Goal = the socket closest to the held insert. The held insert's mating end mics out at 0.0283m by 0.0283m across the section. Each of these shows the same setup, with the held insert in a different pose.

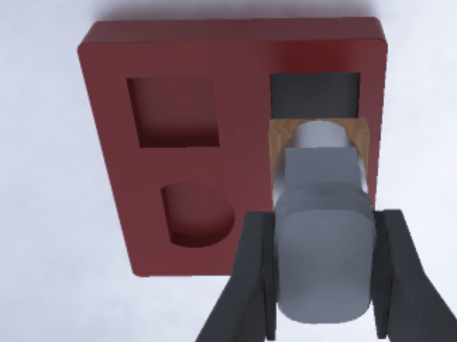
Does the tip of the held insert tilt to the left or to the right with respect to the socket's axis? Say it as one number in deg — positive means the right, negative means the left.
0

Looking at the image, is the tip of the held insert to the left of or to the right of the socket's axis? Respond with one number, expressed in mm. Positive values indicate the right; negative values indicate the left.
0

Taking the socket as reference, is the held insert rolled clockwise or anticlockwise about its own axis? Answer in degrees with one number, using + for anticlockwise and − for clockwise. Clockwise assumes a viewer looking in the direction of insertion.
0

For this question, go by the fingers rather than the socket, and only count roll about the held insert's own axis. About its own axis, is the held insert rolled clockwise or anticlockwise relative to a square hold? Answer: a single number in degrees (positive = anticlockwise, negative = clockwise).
0

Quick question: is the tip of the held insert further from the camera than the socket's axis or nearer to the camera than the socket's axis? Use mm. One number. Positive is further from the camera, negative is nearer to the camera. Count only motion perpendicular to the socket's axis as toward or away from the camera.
0

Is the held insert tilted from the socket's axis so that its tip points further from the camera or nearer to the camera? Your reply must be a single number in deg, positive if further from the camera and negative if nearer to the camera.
0

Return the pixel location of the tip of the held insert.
(317,155)

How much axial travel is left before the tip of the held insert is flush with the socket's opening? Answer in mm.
26 mm

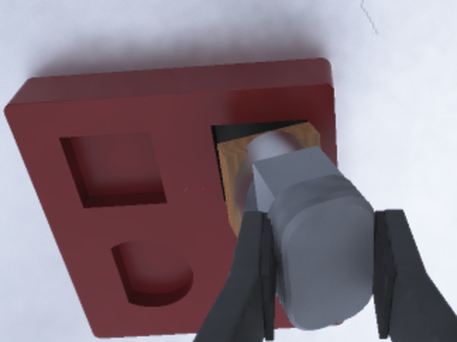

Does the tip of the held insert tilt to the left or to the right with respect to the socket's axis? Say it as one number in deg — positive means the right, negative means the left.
-21

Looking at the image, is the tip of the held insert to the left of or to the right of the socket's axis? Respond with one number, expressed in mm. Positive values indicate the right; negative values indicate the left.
1

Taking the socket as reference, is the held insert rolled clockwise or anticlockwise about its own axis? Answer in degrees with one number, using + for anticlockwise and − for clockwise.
-1

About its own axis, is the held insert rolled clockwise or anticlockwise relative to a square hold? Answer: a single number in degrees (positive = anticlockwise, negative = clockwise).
3

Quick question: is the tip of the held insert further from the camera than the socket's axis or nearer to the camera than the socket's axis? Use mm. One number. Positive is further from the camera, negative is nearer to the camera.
-2

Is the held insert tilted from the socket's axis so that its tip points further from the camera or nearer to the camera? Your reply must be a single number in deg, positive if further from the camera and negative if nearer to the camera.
6

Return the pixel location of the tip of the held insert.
(266,170)

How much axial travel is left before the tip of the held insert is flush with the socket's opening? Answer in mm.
7 mm

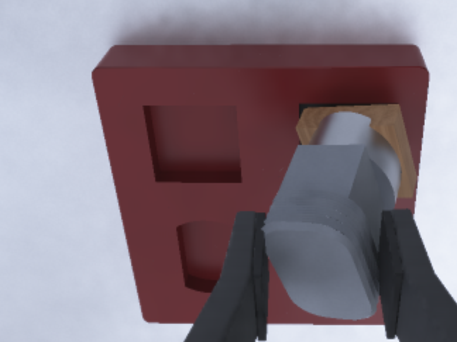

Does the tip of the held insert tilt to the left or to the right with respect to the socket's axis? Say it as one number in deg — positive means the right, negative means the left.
17

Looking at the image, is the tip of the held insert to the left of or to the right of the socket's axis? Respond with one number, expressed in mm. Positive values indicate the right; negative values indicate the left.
5

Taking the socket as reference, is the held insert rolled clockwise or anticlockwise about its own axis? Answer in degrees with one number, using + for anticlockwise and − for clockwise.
15

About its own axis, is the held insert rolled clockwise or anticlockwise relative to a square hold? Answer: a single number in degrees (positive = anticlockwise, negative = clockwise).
17

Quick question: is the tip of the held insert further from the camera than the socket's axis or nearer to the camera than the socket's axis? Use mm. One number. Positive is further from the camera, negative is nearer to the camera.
-5

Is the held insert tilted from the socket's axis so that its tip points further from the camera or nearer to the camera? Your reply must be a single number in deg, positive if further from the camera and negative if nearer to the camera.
-12

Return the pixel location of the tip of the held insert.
(362,140)

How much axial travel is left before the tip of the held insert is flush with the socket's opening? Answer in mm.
7 mm

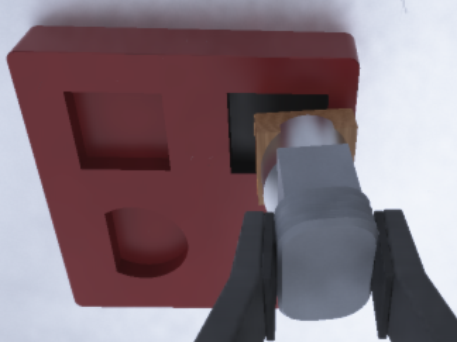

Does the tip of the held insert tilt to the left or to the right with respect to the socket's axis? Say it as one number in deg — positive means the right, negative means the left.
-6

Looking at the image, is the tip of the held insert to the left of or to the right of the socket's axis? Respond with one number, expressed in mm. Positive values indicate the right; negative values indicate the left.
7

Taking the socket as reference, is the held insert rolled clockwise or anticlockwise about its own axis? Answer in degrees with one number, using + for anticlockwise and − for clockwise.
1

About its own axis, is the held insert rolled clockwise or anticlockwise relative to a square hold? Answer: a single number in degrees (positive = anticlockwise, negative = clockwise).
-2

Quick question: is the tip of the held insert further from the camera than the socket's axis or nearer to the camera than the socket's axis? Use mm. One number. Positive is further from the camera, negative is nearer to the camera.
1

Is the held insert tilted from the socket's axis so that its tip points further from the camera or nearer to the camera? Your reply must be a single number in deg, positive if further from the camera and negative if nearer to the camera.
-6

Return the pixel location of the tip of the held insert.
(302,146)

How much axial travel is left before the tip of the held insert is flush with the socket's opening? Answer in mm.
3 mm

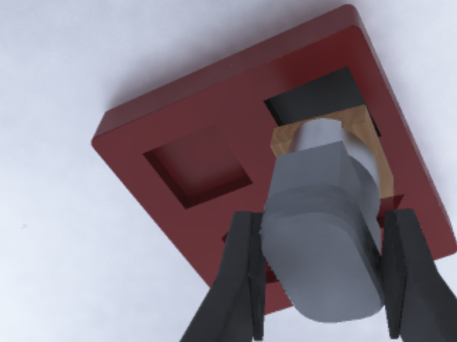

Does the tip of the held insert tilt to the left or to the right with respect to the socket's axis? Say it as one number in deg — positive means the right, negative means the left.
7

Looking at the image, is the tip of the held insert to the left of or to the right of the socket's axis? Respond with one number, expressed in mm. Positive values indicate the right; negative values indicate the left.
3

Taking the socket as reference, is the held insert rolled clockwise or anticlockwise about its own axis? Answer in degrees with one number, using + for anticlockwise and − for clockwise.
-4

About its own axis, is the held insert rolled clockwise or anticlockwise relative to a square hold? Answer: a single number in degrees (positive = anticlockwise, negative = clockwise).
21

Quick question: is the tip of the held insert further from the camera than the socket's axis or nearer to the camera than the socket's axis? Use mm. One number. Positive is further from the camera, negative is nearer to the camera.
-1

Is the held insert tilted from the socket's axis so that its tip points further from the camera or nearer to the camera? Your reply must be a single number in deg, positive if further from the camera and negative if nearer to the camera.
-2

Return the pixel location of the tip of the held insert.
(335,150)

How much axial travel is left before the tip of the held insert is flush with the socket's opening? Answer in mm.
19 mm

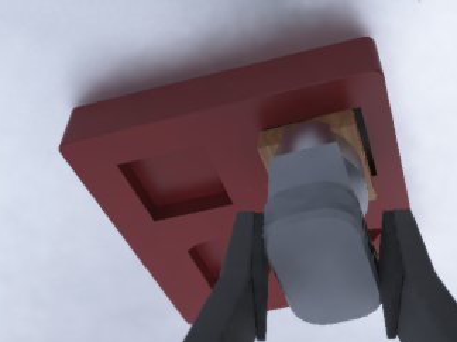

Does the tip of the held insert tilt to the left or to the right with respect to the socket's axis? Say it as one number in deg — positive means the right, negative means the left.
2

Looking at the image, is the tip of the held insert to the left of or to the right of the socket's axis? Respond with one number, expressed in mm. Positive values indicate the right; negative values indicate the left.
-1

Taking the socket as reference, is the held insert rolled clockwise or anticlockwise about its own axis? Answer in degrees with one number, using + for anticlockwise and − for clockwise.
2

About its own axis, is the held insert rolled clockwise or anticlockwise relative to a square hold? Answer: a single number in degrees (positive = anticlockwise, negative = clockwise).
16

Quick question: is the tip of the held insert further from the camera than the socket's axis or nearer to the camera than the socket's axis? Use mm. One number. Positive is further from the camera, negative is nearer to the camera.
-1

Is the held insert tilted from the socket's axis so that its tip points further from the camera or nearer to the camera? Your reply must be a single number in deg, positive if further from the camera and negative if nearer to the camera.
8

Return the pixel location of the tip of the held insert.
(317,155)

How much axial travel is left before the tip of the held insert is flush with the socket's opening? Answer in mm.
2 mm

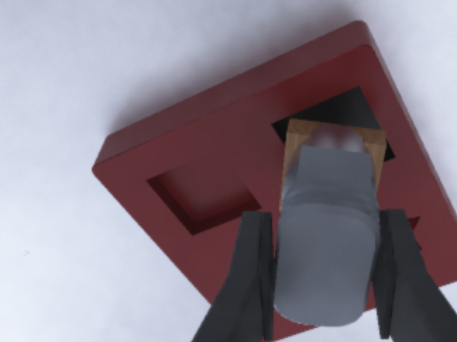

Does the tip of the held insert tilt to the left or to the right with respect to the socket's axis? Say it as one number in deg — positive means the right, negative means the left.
5

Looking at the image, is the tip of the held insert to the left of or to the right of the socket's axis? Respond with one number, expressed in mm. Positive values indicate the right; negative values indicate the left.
-2

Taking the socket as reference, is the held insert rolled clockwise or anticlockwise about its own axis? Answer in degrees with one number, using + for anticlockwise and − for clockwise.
-32

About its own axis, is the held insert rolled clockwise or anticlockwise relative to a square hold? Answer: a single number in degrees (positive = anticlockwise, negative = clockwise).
-6

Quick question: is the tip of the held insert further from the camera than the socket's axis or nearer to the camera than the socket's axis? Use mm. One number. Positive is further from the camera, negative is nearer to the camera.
3

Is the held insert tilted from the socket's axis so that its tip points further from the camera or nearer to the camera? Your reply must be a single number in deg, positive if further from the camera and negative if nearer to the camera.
4

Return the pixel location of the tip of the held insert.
(331,161)

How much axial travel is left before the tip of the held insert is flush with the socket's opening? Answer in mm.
7 mm
